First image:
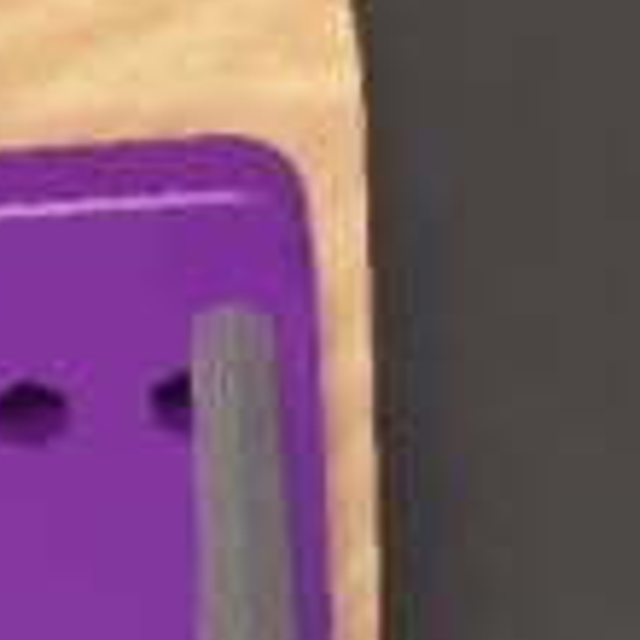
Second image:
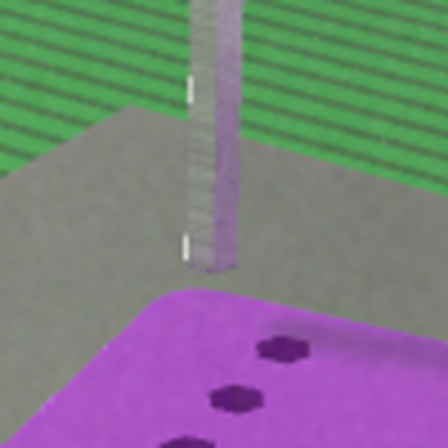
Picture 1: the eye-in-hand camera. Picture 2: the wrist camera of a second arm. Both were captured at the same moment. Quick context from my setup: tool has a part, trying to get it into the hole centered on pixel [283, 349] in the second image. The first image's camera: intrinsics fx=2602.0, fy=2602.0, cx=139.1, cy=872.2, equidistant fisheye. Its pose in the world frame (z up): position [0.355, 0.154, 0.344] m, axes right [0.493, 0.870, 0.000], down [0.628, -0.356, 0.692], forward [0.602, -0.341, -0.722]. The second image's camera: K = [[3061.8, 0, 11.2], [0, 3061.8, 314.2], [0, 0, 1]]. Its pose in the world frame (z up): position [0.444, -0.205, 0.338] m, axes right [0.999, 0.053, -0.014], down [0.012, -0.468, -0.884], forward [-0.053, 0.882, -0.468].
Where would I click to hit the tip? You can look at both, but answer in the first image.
[230, 335]
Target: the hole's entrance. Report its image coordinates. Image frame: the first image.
[190, 404]
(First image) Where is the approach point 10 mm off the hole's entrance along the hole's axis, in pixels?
[193, 476]
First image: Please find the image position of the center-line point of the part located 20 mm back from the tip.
[238, 489]
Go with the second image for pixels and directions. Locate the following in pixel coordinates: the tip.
[211, 262]
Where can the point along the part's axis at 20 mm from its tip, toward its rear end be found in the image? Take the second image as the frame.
[214, 103]
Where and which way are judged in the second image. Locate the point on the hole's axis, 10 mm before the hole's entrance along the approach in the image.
[285, 271]
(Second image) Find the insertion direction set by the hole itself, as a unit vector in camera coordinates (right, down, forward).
[0.01, 0.88, 0.47]
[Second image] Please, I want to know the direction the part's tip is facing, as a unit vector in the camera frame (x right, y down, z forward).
[0.01, 0.88, 0.47]
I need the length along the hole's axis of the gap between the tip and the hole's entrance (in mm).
7 mm
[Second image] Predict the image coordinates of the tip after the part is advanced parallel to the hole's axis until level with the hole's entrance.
[210, 316]
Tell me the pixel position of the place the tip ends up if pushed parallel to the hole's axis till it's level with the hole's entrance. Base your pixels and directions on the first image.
[228, 286]
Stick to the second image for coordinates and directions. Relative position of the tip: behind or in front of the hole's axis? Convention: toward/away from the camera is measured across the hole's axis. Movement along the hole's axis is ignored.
behind
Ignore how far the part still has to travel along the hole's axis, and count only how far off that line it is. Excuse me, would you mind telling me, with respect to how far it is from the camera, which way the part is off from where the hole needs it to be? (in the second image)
Too far from the camera
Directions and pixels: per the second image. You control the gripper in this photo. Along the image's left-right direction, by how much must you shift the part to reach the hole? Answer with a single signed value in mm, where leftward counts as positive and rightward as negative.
-8 mm
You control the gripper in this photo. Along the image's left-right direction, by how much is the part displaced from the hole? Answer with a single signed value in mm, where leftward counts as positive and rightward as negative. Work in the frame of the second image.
+8 mm
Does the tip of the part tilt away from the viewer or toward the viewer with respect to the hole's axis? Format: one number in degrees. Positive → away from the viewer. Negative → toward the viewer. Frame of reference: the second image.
0
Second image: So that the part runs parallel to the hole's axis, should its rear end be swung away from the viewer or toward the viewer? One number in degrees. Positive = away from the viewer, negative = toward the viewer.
0
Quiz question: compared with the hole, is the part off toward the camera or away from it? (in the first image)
Toward it
